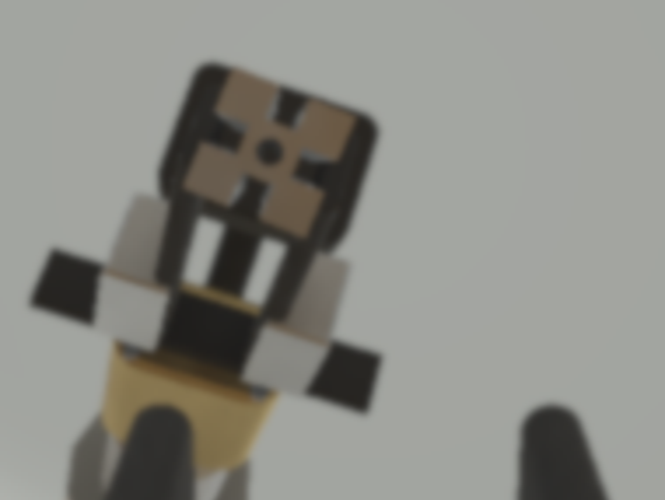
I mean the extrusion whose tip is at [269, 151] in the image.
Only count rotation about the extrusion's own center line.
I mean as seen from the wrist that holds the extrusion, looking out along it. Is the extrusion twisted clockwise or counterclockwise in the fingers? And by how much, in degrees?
4° counterclockwise

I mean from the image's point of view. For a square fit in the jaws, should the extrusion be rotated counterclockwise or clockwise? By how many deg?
4° counterclockwise
